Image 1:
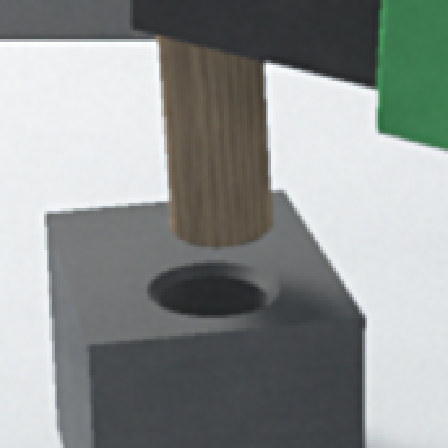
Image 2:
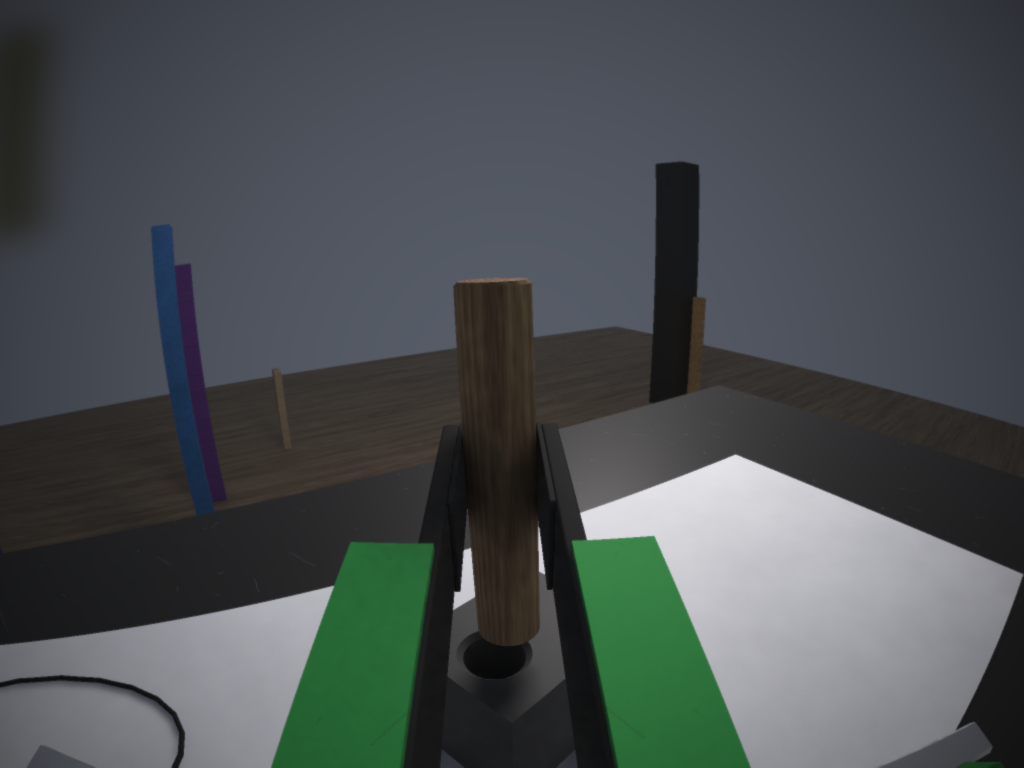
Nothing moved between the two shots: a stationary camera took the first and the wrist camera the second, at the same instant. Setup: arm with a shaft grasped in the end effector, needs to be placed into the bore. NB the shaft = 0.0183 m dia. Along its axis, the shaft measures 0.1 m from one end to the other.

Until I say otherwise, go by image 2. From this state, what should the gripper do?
Move the shaft 5 mm left and 1 mm closer to the camera. Then guide it straight in.
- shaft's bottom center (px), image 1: (222,229)
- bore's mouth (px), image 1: (212,289)
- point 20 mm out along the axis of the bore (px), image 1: (210,184)
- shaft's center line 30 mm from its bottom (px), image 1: (212,69)
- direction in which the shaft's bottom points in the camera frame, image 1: [0.10, 0.93, 0.36]
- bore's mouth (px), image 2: (494,652)
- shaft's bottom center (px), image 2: (509,628)
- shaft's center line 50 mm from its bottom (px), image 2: (501,477)
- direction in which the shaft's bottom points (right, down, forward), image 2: [0.04, 0.97, 0.25]
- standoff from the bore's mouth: 10 mm
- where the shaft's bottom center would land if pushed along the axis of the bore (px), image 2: (509,650)
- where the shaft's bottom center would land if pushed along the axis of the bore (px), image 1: (223,278)
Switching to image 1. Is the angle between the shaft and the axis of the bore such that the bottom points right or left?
right
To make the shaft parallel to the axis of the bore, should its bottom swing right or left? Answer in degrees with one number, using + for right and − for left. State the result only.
-2.1
